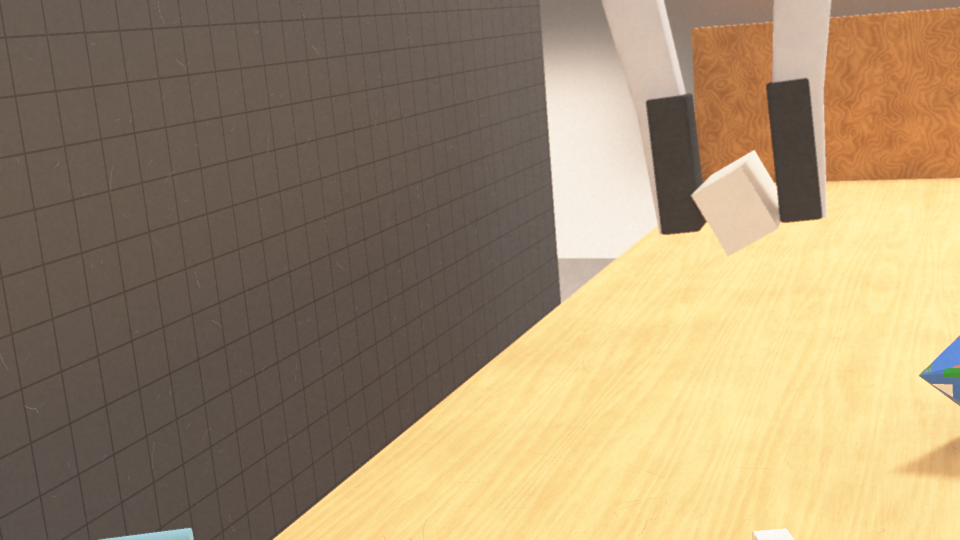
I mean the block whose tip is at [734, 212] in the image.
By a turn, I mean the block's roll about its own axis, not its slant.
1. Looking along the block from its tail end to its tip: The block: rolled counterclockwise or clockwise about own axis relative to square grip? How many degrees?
Clockwise, 24°
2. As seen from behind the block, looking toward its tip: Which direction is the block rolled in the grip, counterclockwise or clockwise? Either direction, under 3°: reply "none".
Clockwise
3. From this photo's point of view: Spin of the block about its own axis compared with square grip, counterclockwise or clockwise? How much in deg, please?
Counterclockwise, 24°
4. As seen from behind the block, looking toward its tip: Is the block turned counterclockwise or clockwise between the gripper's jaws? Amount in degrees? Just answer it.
Clockwise, 24°
